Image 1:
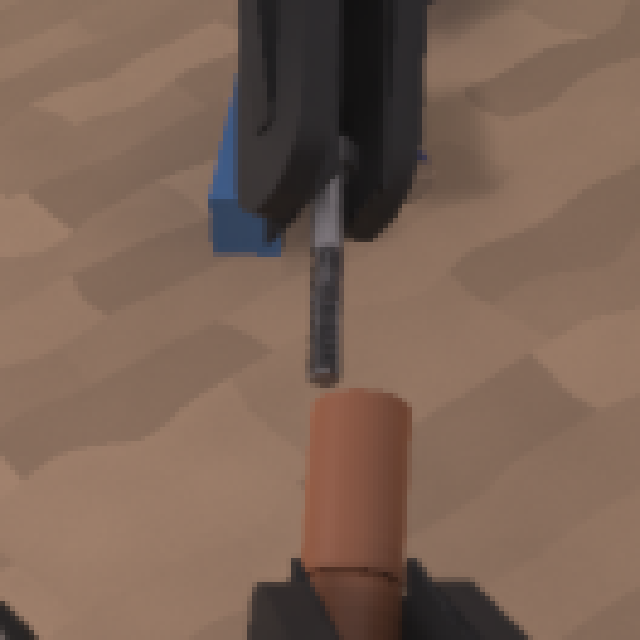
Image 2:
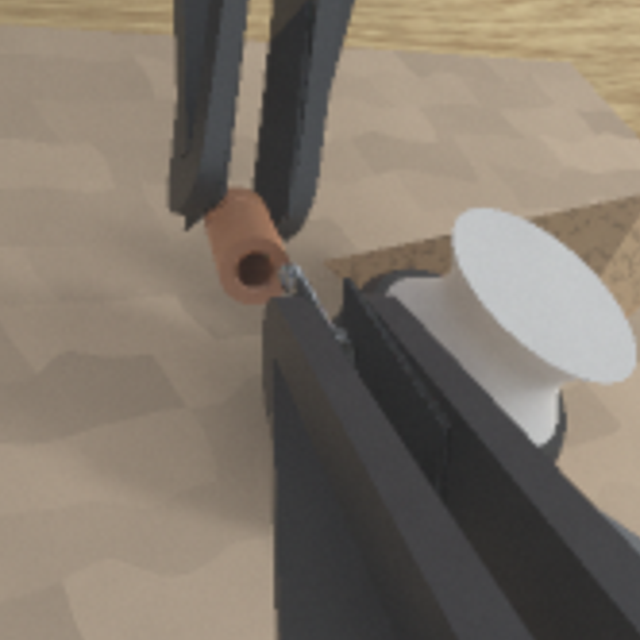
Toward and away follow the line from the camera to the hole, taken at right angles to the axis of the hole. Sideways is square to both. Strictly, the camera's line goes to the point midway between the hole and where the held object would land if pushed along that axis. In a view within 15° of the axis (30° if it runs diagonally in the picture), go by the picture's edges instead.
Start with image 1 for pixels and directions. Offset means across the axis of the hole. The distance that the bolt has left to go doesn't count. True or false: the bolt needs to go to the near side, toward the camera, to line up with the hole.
False
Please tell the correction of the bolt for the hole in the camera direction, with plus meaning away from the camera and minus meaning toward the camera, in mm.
+2 mm
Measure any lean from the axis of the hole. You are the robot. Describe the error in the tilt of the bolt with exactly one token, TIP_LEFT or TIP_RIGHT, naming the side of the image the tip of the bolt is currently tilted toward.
TIP_RIGHT
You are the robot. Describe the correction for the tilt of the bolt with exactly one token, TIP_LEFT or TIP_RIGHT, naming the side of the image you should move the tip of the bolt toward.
TIP_LEFT
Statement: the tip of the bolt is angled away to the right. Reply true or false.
true
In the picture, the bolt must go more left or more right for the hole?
More right
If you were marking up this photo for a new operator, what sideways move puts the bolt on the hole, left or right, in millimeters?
Right, 3 mm
